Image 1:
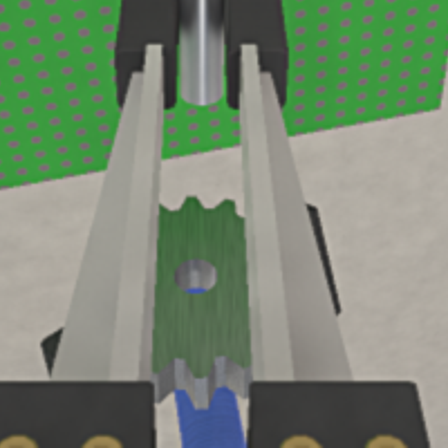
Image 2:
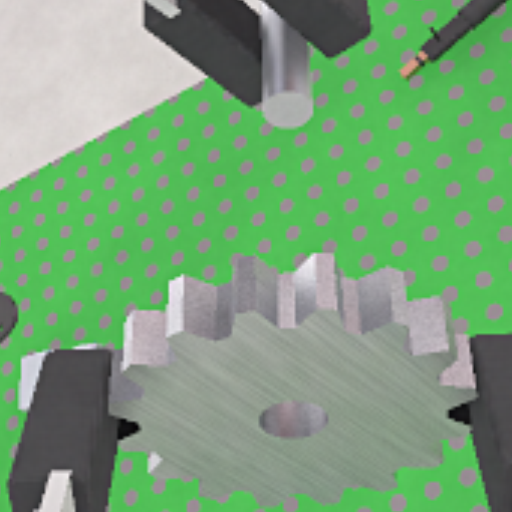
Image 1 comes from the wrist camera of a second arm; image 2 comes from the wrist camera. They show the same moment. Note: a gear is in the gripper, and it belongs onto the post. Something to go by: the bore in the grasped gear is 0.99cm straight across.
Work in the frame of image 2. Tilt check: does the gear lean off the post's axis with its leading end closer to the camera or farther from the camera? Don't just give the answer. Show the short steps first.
If it were straight, the gear would be seen about 57° from end-on
It's seen about 55° from end-on
Its back end leans 57 - 55 = 2° closer to the camera, so its leading end points farther from the camera
Answer: Farther
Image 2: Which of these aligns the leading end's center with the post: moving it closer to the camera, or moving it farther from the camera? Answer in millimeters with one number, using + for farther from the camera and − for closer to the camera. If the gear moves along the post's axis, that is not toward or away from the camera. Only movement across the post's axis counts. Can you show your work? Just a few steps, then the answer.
Image 2: leading end at (291, 367), post at (287, 110)
Image 1: leading end at (195, 275), post at (201, 91)
Let g be the gap along the axis, d the offset away from image 2's camera, and s the offset to the right in image 2
s ≈ -0.9 mm
In image 2 it looks 37.1 mm out along the axis: 0.7 g + 0.72 d = 37.1
In image 1 it looks 41.3 mm out along the axis: 0.8 g - 0.48 d - 0.37 s = 41.3
Solving: g = 51.9 mm, d = 1.1 mm
Answer: -1.1
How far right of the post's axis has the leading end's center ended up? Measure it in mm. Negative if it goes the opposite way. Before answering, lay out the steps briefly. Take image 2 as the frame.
Leading end at (291, 367), post at (287, 110)
Gap along the axis ≈ 52.0 mm
Pushed straight on, it lands at (282, 115)
Its miss has a component of 5.2 px left
Scale that way ≈ 5.78 px/mm
Offset = 5.2 / 5.78 = 0.9 mm
Answer: -0.9
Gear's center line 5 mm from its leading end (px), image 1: (196, 291)
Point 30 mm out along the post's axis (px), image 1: (201, 203)
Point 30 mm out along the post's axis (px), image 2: (293, 245)
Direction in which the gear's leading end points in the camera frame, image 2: [-0.03, -0.79, 0.62]
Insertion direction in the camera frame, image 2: [-0.03, -0.81, 0.59]
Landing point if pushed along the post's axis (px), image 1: (194, 90)
